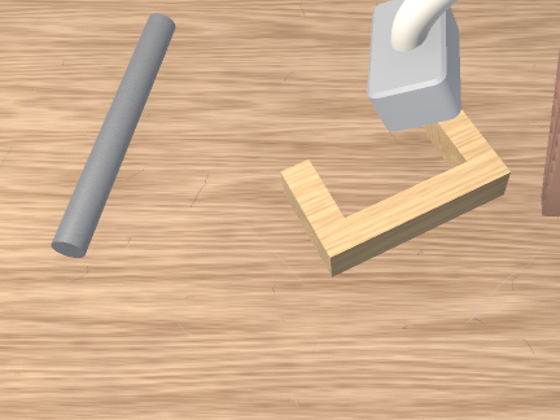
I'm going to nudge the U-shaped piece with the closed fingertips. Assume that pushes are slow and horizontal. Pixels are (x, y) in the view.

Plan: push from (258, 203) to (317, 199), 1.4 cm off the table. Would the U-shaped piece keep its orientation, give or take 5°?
Yes
